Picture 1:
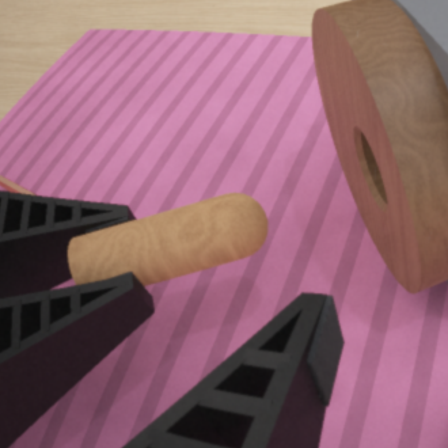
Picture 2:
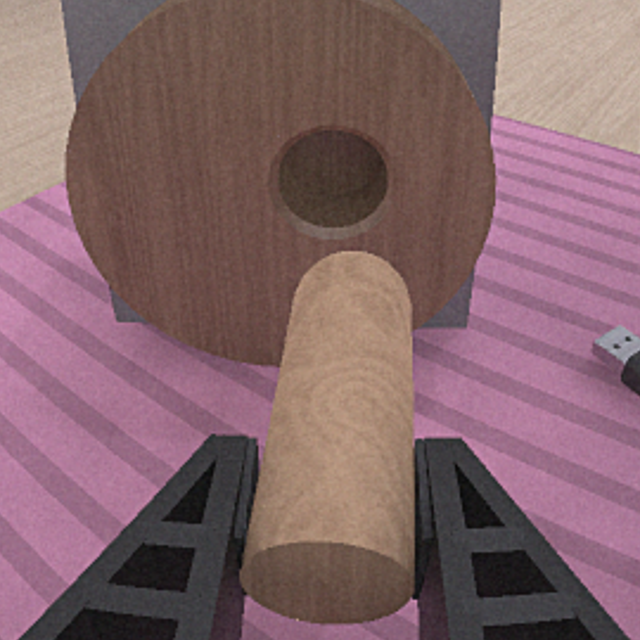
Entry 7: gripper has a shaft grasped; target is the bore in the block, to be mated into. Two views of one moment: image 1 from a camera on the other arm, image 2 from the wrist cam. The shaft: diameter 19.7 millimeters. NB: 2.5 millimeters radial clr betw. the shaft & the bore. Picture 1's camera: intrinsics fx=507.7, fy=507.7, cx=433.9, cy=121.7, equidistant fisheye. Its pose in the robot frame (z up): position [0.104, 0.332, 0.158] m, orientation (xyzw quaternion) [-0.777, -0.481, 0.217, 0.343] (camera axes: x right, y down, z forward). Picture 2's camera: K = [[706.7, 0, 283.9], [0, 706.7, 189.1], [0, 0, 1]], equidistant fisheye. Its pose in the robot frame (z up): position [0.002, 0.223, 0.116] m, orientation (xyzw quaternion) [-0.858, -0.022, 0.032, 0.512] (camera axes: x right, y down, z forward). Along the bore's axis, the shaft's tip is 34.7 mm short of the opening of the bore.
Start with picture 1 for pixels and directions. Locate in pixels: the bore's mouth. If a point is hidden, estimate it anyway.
(369, 169)
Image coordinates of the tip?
(266, 216)
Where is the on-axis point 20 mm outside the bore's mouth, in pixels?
(308, 190)
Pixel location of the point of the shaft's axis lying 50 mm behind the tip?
(115, 260)
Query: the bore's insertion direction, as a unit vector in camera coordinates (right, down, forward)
[0.90, -0.30, 0.33]
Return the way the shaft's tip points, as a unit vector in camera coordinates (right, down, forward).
[0.92, -0.27, 0.29]
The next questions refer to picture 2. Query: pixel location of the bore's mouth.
(332, 184)
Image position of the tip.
(354, 276)
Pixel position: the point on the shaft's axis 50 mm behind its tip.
(334, 507)
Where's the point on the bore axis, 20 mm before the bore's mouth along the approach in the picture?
(331, 232)
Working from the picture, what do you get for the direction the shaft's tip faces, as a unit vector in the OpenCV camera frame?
[0.12, -0.47, 0.87]
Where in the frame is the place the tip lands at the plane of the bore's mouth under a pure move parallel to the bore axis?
(351, 184)
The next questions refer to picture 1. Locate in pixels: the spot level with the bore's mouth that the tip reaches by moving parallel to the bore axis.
(374, 178)
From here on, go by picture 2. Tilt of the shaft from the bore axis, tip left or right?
right
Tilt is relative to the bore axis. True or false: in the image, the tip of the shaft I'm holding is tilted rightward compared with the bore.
True
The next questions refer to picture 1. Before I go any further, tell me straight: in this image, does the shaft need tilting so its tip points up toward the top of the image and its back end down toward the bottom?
Yes
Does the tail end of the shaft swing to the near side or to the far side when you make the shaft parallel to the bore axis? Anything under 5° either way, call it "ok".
ok
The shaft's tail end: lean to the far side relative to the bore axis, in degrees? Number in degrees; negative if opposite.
2
